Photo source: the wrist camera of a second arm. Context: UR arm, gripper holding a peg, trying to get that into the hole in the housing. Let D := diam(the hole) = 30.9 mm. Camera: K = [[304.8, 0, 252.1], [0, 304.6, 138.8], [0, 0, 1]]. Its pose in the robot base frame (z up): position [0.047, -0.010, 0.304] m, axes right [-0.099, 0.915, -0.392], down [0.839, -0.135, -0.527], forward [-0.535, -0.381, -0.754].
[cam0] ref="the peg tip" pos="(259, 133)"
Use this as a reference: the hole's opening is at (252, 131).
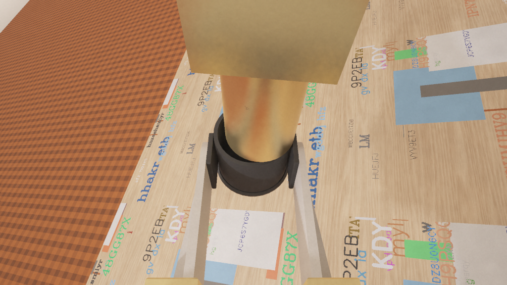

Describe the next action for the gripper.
Move the peg 3.2 mm left and 1.1 mm farther from the camera. Then guide it straight in.
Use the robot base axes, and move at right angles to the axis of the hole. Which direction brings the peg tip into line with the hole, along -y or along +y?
-y
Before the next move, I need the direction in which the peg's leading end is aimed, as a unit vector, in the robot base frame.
[-0.01, -0.42, -0.91]
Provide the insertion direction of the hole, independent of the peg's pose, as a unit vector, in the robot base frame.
[0.01, -0.39, -0.92]
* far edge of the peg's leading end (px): (259, 108)
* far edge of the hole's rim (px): (252, 104)
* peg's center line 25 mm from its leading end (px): (262, 96)
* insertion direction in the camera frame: [0.00, 0.55, 0.84]
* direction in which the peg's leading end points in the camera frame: [-0.02, 0.53, 0.85]
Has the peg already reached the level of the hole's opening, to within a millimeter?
yes
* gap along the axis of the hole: 0.7 mm
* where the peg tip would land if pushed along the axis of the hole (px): (259, 134)
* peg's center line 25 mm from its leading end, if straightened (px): (260, 94)
